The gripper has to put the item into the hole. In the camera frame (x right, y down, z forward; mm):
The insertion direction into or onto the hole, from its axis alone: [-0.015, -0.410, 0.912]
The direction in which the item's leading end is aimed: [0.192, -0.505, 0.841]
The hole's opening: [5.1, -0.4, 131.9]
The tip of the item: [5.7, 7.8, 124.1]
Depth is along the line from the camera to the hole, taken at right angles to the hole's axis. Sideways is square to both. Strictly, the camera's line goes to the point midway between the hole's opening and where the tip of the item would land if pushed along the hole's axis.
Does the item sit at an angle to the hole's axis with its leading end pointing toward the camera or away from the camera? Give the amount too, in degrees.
Toward, 5.2°
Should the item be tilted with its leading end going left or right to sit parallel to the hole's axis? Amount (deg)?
Left, 12.7°
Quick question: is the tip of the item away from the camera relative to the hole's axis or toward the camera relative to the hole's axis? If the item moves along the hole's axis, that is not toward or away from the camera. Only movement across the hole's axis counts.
Away
